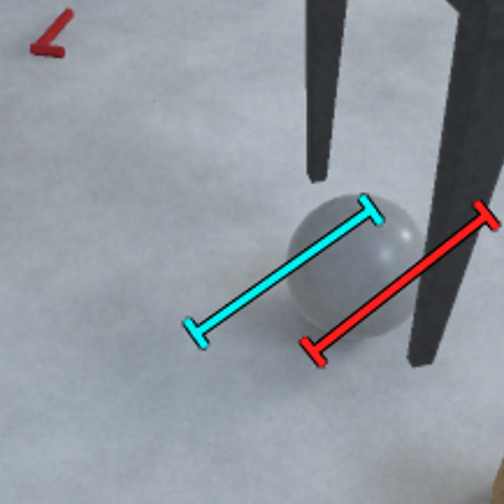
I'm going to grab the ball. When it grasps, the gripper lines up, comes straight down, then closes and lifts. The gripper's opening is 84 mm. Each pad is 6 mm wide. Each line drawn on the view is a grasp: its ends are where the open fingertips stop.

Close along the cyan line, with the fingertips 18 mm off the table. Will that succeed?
No.
